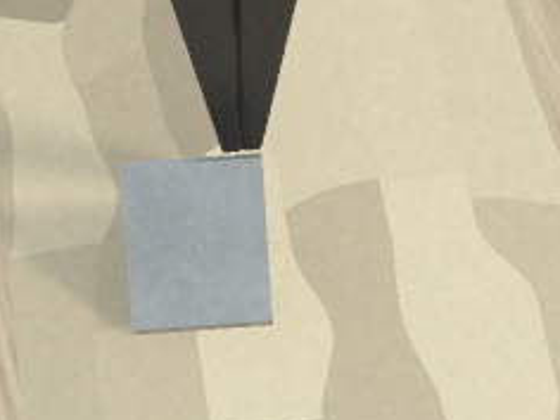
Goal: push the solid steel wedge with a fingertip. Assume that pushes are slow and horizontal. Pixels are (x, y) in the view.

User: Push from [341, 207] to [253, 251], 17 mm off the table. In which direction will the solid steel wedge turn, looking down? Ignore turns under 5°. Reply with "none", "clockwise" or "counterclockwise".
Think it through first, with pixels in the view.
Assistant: In the view, it goes mostly left.
The center of mass is at [196, 241].
The push's line passes below the center of mass.
Pushing left, below the center of mass, turns it clockwise.
Answer: clockwise
